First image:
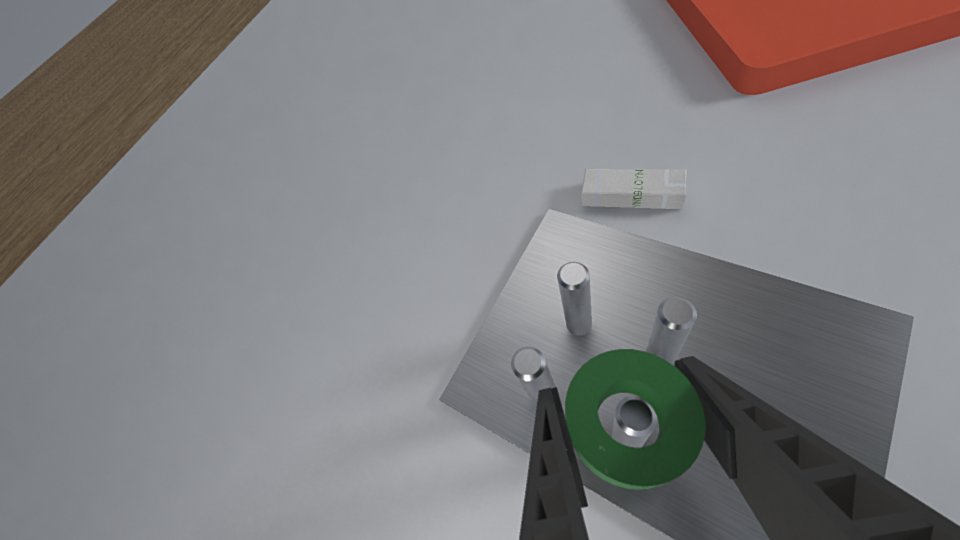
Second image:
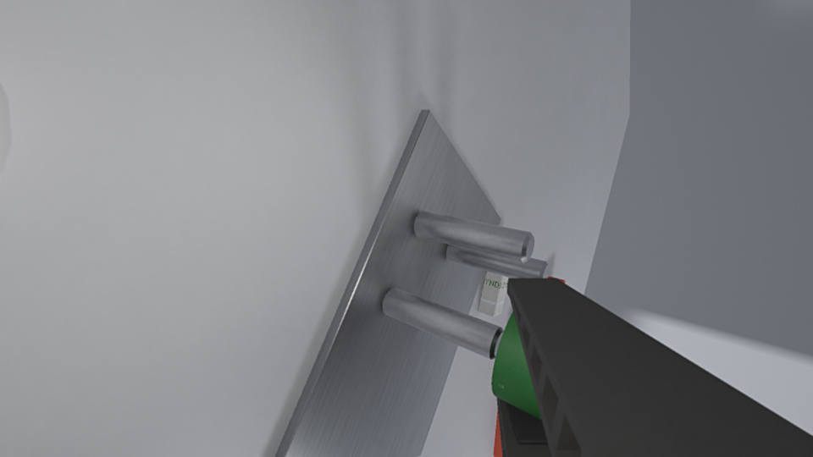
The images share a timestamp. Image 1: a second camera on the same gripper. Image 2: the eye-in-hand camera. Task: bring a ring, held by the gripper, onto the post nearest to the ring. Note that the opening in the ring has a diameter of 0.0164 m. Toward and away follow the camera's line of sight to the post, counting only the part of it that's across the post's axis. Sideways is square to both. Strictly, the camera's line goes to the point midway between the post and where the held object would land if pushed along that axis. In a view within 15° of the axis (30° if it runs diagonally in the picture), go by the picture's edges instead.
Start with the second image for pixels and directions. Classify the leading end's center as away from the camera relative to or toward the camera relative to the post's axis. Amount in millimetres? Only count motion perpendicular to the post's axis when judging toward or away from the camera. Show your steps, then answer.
Leading end at [512, 345], post at [500, 344]
Gap along the axis ≈ 4.8 mm
Pushed straight on, it lands at [498, 339]
Its miss has a component of 3.4 px toward the camera
Scale that way ≈ 0.85 px/mm
Offset = 3.4 / 0.85 = 4.0 mm
So: 4.0 mm toward
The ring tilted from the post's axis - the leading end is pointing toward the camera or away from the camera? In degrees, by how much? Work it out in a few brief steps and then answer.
If it were straight, the ring would be seen about 76° from end-on
It's seen about 78° from end-on
Its tail end leans 78 - 76 = 2° away from the camera, so its leading end points toward the camera
So: 2° toward
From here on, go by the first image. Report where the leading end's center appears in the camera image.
[627, 422]
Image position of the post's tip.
[636, 414]
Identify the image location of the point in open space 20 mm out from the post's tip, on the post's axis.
[641, 399]
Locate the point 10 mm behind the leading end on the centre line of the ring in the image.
[630, 415]
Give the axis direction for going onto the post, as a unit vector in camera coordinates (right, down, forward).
[0.25, 0.48, 0.84]
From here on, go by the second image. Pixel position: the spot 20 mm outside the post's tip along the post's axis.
[562, 369]
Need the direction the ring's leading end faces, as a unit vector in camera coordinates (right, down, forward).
[-0.81, -0.22, 0.55]
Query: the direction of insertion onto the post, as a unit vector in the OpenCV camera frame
[-0.80, -0.19, 0.57]
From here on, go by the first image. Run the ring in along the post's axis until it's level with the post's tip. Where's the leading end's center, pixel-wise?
[626, 425]
